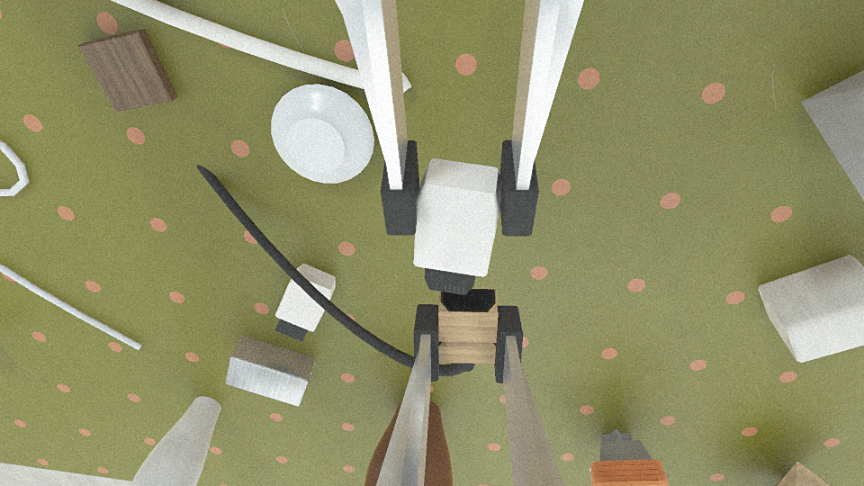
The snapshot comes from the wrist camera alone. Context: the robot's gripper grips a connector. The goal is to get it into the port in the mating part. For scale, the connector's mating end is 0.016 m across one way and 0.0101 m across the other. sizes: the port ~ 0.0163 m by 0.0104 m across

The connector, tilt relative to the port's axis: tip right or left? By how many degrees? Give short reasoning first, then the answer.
Tip at [449, 280]
30 mm back along its center line: [457, 212]
If it were straight, that would be at [449, 196]
The difference has a component of 8.7 px right
At about 3.53 px/mm, that's 8.7 / 3.53 = 2.5 mm
Its back end leans asin(2.5 / 30) = 5° that way, so its tip points left
Final answer: 5° left

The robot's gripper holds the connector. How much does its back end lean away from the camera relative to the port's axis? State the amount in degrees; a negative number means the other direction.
-14

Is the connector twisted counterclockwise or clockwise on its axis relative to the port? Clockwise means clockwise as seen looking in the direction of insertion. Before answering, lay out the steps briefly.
Across its tip, its midline runs from [424, 276] to [474, 284]
Matched to the port, that would run from [424, 278] to [474, 282]
So it's rolled about 6° clockwise
Final answer: clockwise
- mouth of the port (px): [468, 300]
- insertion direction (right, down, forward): [0.02, 0.84, 0.53]
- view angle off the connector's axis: 39°
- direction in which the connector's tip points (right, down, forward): [-0.05, 0.68, 0.73]
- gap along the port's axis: 7.8 mm
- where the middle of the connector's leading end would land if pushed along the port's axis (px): [449, 299]
